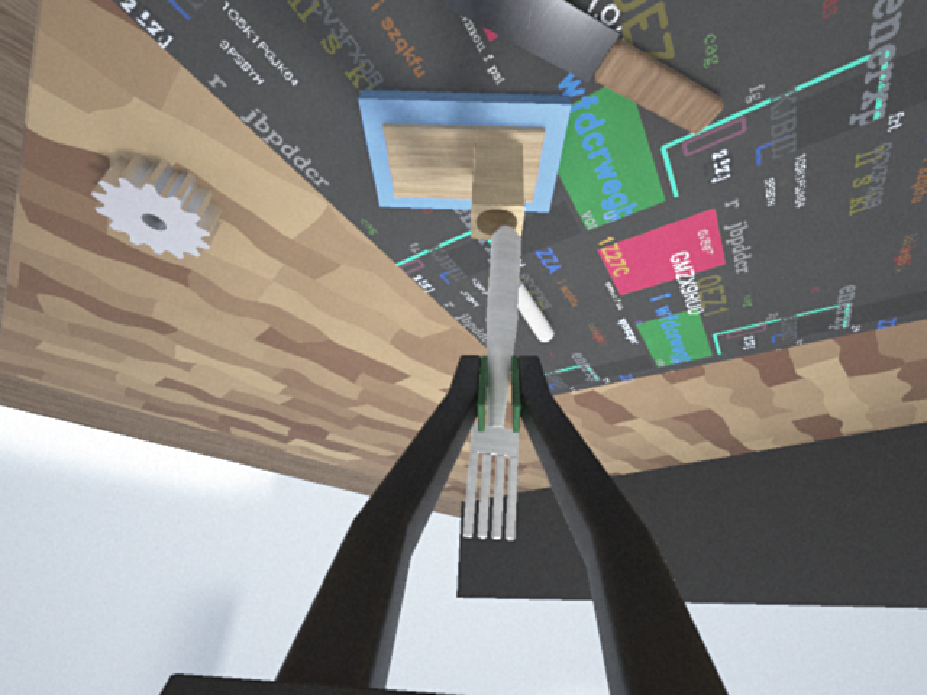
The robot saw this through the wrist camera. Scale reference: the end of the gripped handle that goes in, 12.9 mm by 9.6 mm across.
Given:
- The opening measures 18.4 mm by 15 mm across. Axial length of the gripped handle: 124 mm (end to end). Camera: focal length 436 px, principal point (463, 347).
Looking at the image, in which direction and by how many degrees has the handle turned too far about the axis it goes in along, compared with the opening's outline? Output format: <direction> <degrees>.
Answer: clockwise 23
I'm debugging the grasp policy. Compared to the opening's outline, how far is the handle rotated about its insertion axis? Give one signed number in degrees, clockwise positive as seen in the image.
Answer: 23°
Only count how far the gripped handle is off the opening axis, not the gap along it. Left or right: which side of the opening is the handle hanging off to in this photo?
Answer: right
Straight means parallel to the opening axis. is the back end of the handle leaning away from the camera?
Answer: yes
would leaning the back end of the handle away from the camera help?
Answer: no
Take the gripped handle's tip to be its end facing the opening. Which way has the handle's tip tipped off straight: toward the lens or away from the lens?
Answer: Toward the lens, by 12°.
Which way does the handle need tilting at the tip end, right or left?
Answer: Left
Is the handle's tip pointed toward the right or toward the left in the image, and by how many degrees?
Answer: Toward the right, 3°
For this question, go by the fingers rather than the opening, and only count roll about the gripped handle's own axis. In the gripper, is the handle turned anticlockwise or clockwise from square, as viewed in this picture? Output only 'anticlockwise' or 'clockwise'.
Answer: clockwise
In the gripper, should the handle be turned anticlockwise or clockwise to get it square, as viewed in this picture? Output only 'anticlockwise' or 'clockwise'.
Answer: anticlockwise
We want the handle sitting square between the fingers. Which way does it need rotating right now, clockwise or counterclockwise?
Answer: It needs rotating counterclockwise, by 27°.
